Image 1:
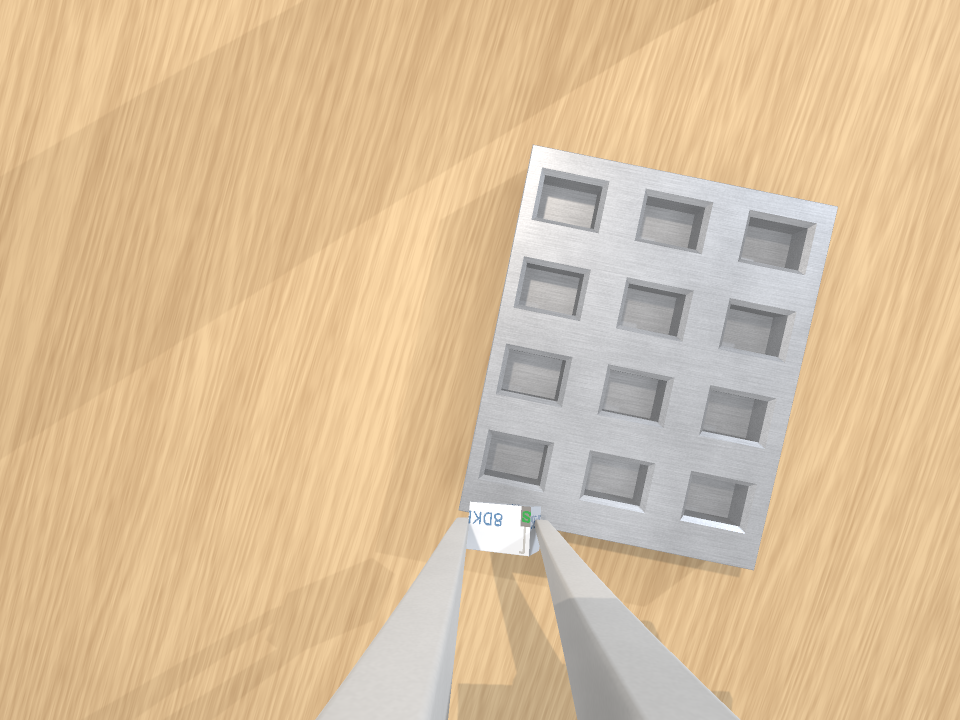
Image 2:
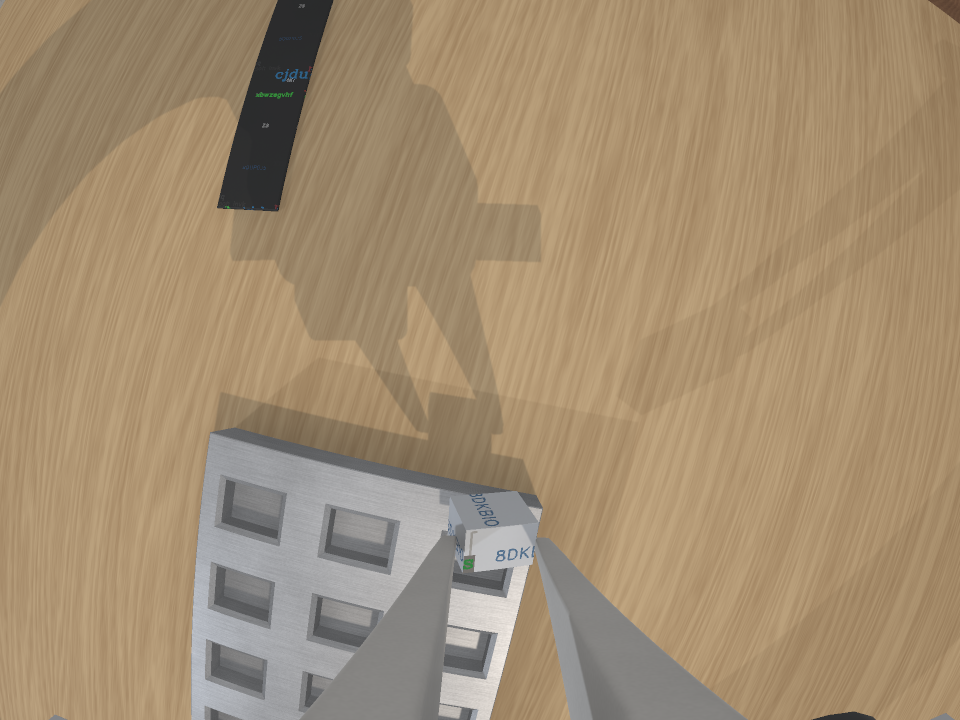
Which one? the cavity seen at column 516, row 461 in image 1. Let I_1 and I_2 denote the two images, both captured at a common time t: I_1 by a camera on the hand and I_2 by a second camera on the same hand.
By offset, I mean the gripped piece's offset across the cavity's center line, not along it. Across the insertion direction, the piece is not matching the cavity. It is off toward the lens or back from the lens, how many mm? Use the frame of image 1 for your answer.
Back from the lens, 22.3 mm.

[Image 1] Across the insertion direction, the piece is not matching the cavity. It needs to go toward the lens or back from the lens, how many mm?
Toward the lens, 22.3 mm.

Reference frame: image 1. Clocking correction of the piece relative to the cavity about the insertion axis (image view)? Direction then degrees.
CW 10 deg

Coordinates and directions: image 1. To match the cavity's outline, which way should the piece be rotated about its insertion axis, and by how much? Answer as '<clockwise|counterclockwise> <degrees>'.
clockwise 10

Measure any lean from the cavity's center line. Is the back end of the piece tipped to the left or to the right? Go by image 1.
left

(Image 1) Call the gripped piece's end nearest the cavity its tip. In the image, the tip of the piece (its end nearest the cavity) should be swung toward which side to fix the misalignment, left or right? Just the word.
left

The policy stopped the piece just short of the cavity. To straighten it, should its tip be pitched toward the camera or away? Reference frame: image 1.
Its tip should be pitched toward the camera.

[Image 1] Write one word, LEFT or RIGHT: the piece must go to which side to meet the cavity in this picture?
RIGHT
